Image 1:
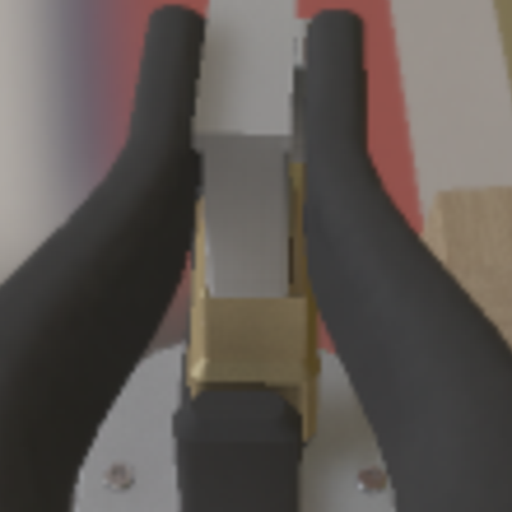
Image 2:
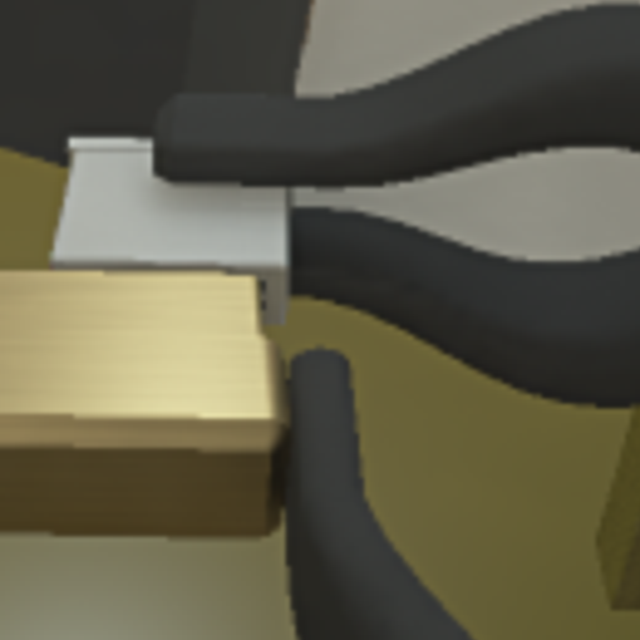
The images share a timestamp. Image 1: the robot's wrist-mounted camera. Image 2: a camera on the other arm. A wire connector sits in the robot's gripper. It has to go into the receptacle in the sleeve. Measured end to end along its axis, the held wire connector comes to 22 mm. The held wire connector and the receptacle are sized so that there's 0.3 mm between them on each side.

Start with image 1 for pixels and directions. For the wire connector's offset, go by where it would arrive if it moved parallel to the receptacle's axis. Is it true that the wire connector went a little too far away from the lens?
No

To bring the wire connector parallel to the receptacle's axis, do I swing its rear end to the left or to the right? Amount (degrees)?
1 deg right

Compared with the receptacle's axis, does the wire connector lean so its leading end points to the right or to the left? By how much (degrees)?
1 deg right

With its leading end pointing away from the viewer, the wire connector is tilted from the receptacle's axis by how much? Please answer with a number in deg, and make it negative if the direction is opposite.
+4

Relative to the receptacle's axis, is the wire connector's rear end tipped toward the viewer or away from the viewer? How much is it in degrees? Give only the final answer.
4 deg toward
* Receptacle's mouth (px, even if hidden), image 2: (118, 316)
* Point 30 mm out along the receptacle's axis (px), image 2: (125, 157)
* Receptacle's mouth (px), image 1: (256, 203)
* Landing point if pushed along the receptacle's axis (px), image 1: (253, 235)
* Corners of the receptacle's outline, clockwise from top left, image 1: (221, 131), (293, 132), (296, 285), (213, 284)
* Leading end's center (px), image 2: (169, 293)
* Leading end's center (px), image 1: (253, 211)
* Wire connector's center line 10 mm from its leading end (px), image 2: (175, 235)

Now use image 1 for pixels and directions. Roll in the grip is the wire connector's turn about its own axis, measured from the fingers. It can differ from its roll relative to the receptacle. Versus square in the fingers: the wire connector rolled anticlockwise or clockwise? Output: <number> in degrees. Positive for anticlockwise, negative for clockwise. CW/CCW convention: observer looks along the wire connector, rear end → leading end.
0
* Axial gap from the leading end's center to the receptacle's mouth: 3.5 mm
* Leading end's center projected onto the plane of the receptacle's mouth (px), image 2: (169, 315)

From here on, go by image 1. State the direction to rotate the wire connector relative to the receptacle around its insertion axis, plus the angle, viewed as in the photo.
counterclockwise, 2°

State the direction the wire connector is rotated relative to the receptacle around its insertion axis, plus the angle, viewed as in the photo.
clockwise, 2°

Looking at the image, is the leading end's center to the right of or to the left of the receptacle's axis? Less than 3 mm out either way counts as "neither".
neither
